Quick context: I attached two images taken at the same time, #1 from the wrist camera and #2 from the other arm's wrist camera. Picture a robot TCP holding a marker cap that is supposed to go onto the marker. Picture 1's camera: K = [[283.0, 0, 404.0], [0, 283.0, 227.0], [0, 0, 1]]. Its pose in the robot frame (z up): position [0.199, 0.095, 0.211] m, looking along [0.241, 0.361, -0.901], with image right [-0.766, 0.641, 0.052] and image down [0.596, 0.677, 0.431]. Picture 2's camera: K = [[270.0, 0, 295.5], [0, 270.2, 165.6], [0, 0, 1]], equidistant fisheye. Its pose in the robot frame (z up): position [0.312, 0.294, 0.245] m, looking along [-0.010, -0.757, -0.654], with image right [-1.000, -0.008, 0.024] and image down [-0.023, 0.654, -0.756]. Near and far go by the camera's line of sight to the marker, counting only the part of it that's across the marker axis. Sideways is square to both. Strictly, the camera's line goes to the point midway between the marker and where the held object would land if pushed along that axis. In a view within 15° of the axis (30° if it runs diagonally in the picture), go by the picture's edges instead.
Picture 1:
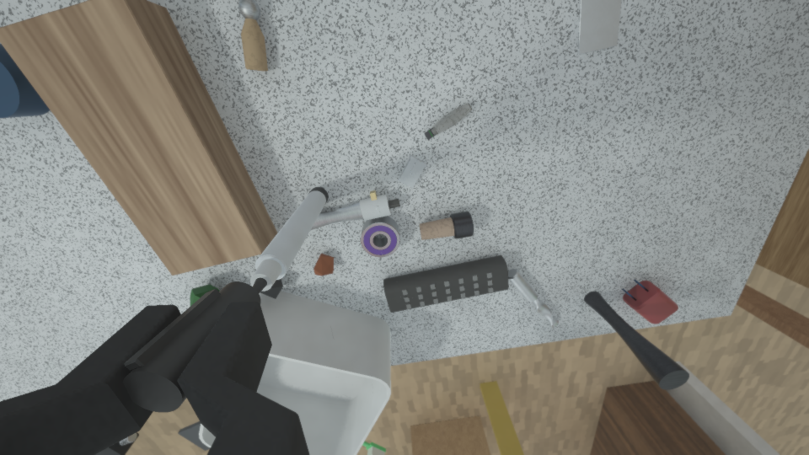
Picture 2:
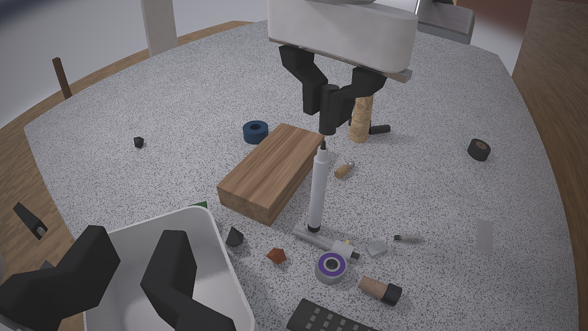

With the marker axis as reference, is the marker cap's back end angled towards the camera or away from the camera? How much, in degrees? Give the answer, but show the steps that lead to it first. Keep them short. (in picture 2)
If it were straight, the marker cap would be seen about 57° from end-on
It's seen about 63° from end-on
Its back end leans 63 - 57 = 6° away from the camera, so its leading end points towards the camera
So: away, 6 degrees

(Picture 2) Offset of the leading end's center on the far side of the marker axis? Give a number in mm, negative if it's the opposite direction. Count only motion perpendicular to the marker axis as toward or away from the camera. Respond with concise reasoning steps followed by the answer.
Picture 2: leading end at (327, 131), marker at (323, 141)
Picture 1: leading end at (242, 297), marker at (253, 293)
Let g be the gap along the axis, d the offset away from picture 2's camera, and s the offset to the right in picture 2
s ≈ 2.0 mm
In picture 2 it looks 8.2 mm out along the axis: 0.82 g + 0.58 d = 8.2
In picture 1 it looks -2.7 mm across the axis (right is positive): -0.93 d + 0.35 s = -2.7
Solving: g = 7.4 mm, d = 3.7 mm
So: 3.7

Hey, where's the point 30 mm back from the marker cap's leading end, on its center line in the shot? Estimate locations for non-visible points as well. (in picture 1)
(178, 364)

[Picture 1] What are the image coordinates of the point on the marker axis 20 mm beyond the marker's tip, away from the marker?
(228, 331)

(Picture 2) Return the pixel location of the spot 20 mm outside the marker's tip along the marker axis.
(326, 120)

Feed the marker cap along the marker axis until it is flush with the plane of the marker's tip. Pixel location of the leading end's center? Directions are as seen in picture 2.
(326, 139)

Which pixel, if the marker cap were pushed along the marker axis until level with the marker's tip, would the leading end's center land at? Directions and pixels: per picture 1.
(250, 284)
